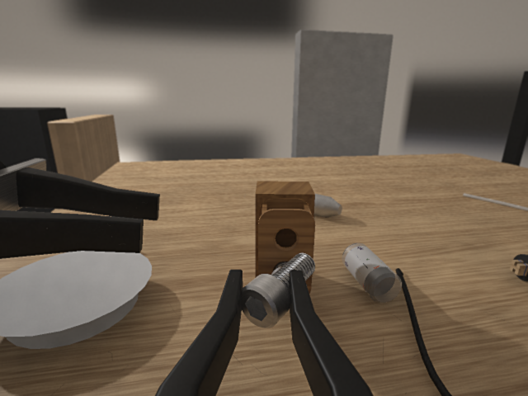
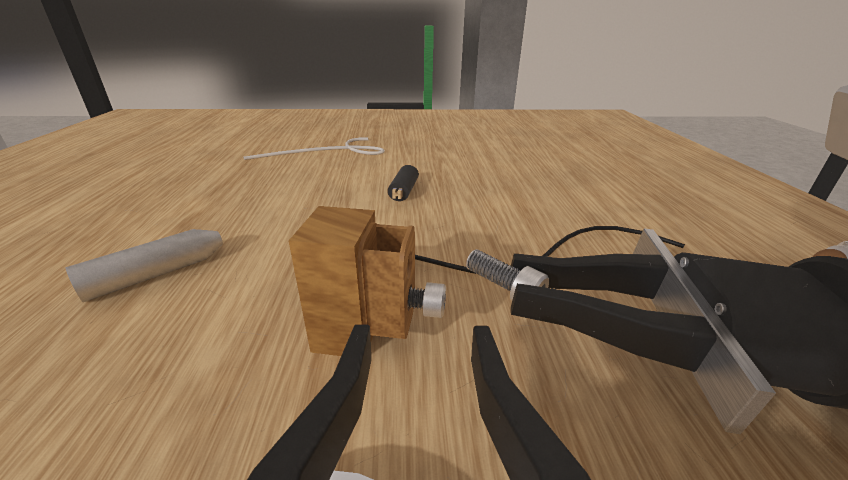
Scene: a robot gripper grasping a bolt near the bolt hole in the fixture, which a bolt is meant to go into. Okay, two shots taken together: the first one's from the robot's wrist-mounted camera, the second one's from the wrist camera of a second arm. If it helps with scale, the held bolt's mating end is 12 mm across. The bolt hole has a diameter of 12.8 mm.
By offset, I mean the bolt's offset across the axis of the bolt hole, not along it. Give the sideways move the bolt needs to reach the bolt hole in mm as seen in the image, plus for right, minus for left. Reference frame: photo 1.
-8 mm
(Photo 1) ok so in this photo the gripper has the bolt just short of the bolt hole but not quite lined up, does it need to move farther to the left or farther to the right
farther to the left
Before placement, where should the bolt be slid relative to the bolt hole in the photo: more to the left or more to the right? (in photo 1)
It should be slid more to the left.
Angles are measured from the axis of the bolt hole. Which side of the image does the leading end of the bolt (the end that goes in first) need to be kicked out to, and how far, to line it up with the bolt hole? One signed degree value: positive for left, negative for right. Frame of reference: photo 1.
34°
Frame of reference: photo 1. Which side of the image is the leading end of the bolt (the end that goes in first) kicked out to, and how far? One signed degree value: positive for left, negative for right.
-34°
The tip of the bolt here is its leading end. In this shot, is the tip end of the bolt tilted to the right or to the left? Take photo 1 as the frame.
It's tilted to the right.
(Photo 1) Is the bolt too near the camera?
Yes
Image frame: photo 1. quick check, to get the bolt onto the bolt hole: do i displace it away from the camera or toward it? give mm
away from the camera, 1 mm
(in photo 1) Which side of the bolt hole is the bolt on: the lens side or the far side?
the lens side
